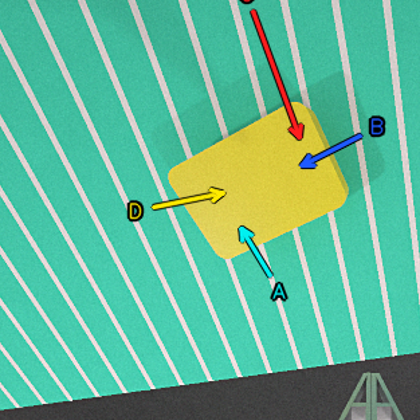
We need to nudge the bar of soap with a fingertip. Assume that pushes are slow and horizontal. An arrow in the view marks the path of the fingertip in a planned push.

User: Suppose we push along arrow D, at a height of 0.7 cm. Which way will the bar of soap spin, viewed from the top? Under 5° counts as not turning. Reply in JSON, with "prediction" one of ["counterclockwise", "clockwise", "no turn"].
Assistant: {"prediction": "no turn"}
